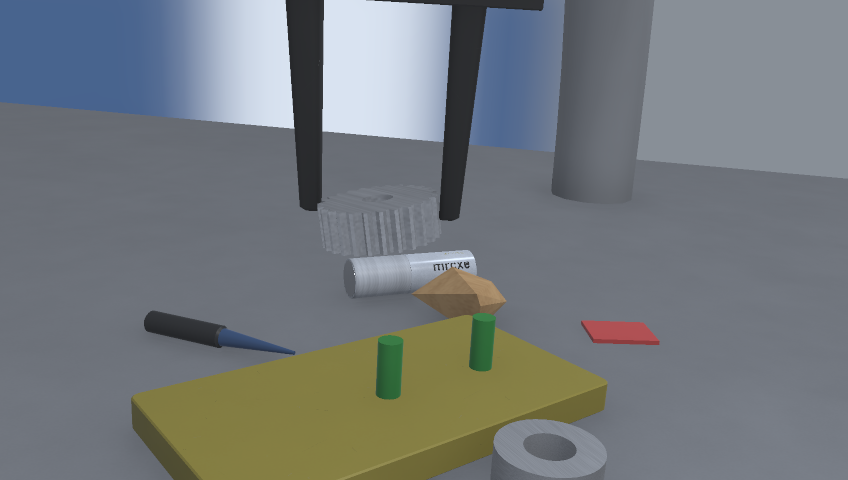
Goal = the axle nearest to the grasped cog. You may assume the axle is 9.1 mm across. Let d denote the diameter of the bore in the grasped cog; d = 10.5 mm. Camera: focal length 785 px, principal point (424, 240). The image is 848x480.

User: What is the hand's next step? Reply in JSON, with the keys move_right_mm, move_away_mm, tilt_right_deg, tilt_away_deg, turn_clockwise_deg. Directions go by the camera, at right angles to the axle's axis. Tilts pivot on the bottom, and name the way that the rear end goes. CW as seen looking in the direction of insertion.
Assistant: {"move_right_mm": 4.5, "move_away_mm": 0.1, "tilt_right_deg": 9, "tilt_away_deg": 0, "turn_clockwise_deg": 0}

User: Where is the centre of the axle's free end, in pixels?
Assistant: (390, 340)

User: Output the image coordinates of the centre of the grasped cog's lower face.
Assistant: (382, 238)

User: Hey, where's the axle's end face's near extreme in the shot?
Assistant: (390, 345)

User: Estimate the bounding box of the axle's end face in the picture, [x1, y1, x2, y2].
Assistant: [377, 335, 403, 345]

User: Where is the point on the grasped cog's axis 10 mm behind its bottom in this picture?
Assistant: (378, 209)

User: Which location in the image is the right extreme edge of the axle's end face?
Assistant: (403, 340)

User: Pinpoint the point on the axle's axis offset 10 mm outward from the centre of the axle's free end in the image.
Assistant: (391, 313)

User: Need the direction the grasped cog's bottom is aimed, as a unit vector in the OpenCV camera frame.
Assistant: [0.09, 0.96, 0.27]

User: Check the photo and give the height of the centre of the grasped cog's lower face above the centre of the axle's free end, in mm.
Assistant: 37.1 mm

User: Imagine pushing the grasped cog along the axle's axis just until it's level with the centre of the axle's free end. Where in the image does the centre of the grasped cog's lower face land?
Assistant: (377, 339)
